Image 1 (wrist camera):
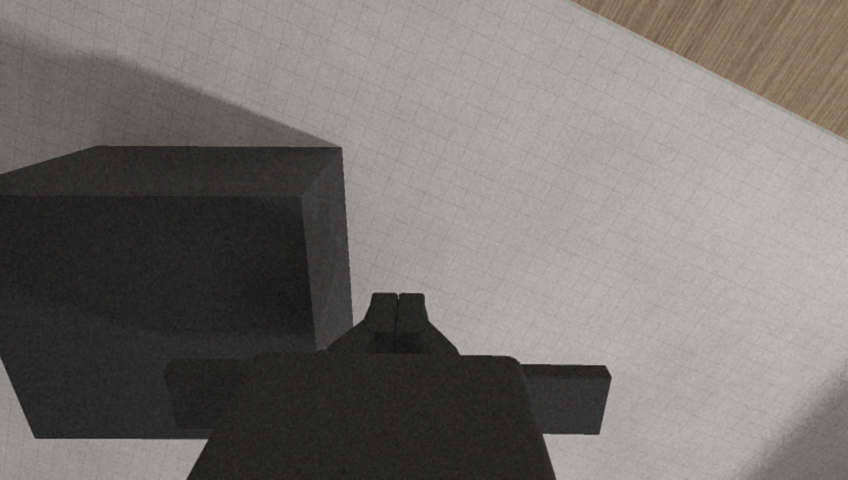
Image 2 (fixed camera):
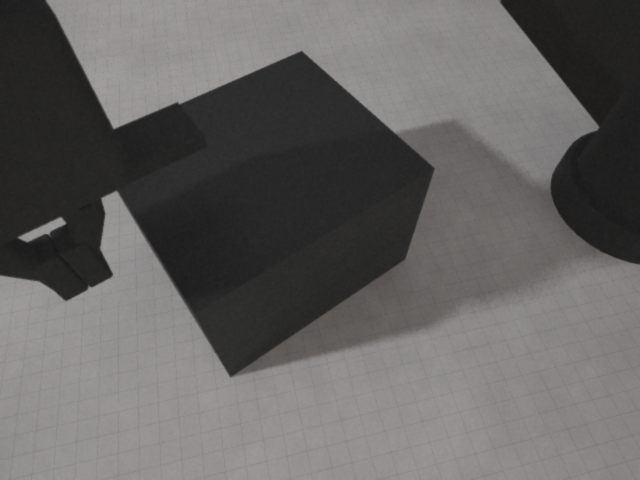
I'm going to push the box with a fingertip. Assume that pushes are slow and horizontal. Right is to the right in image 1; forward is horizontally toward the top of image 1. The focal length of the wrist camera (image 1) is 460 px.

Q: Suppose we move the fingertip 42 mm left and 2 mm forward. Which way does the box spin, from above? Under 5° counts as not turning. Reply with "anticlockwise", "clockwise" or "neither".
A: neither

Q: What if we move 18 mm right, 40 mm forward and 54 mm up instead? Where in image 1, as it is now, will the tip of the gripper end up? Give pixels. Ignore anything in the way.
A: (459, 277)

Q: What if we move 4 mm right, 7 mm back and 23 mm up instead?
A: (408, 359)

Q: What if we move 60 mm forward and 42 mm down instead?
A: (400, 127)

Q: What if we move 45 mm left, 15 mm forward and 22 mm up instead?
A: (255, 300)
